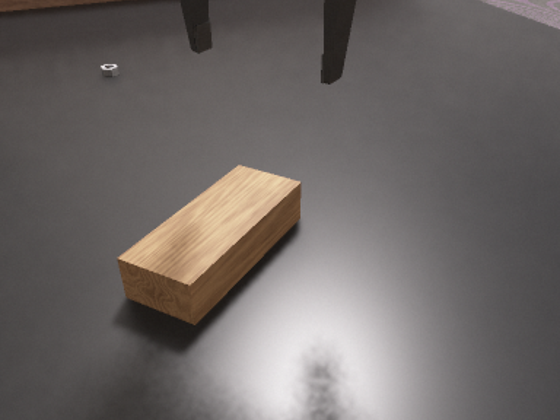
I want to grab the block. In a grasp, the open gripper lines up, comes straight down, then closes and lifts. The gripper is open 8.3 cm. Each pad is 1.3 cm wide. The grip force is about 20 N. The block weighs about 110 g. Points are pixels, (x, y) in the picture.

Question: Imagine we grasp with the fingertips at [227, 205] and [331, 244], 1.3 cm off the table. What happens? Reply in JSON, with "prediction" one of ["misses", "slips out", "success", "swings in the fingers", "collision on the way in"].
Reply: {"prediction": "collision on the way in"}
